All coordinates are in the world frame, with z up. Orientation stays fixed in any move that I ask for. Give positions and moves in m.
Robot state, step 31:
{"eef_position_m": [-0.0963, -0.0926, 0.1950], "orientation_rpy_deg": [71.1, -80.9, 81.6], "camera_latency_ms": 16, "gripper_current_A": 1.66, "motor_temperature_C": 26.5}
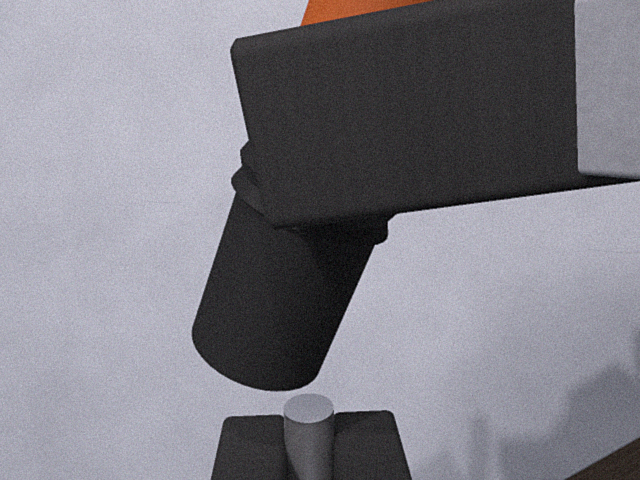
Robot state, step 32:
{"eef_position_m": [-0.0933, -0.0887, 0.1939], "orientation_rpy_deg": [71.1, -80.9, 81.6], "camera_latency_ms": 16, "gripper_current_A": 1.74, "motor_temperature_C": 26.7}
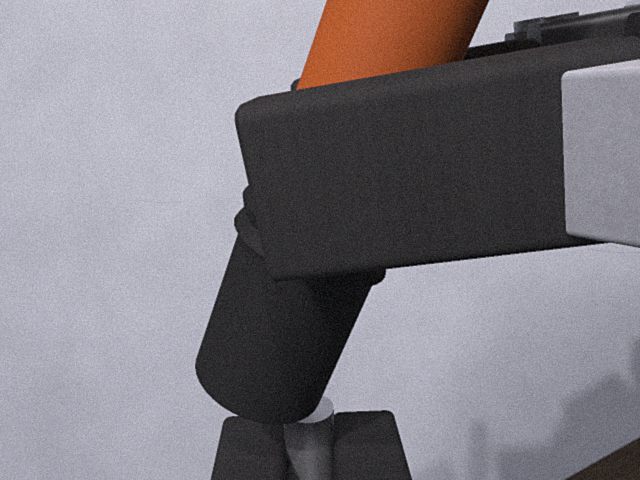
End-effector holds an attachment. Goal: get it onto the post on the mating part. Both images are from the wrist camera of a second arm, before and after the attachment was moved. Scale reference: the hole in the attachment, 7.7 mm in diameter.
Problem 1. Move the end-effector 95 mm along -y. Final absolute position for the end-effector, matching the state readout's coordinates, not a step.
[-0.0933, -0.1837, 0.1939]
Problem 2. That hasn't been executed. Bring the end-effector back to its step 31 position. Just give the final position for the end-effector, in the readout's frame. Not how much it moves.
[-0.0963, -0.0926, 0.1950]
